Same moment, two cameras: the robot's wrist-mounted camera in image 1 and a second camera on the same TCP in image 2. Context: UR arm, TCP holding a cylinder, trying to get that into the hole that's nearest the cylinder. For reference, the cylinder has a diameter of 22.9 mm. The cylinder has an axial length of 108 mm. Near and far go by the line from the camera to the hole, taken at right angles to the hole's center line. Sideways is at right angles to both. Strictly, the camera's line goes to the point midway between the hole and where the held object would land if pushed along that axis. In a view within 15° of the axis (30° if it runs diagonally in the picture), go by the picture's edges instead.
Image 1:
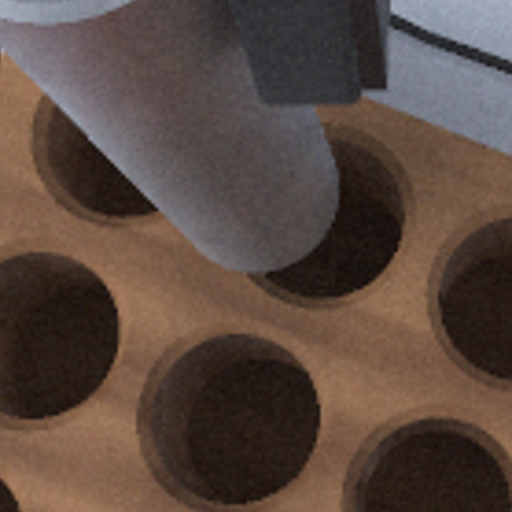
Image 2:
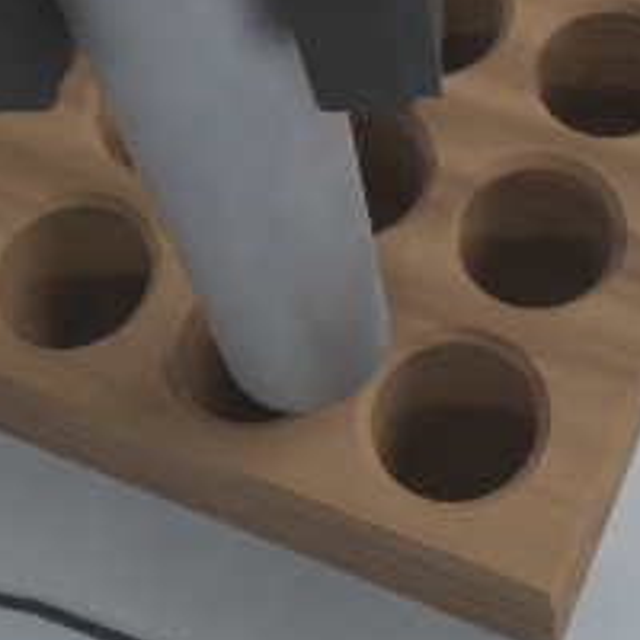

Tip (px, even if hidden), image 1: [258, 192]
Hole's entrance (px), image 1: [322, 215]
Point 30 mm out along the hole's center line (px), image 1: [306, 167]
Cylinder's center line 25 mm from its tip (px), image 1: [230, 148]
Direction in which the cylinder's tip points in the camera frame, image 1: [0.00, 0.22, 0.98]
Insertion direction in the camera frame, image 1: [-0.03, 0.21, 0.98]
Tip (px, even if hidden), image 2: [307, 336]
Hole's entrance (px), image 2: [255, 341]
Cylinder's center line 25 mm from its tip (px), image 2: [281, 257]
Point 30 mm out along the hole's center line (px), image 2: [210, 248]
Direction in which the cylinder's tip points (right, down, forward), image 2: [0.00, 0.47, 0.88]
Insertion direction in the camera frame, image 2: [0.03, 0.48, 0.88]
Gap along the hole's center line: 6.0 mm
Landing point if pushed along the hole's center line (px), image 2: [314, 353]
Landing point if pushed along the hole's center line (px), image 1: [262, 201]
